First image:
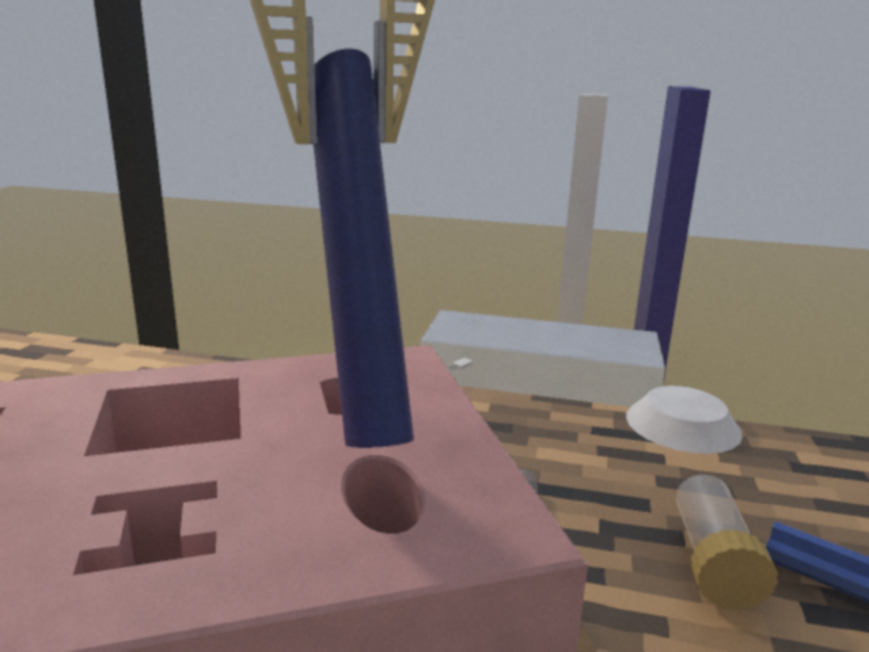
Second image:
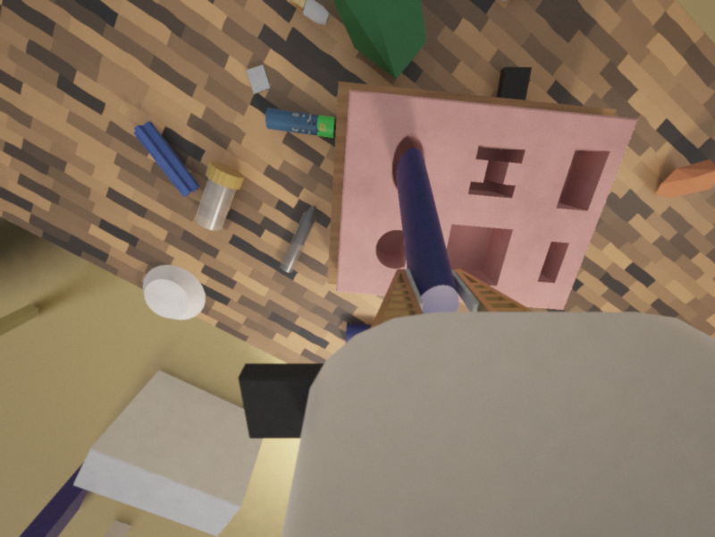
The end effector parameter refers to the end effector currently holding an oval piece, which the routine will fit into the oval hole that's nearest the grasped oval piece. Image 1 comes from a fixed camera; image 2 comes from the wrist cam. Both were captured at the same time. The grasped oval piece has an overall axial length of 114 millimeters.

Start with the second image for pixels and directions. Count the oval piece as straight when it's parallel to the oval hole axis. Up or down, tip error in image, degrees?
Up 26.1°
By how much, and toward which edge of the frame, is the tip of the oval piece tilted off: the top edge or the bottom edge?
26.1° toward the top edge
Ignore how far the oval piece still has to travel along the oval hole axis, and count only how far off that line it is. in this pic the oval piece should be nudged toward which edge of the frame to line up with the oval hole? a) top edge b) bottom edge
a
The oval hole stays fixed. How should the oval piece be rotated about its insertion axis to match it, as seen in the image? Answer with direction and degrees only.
clockwise 5.0 degrees
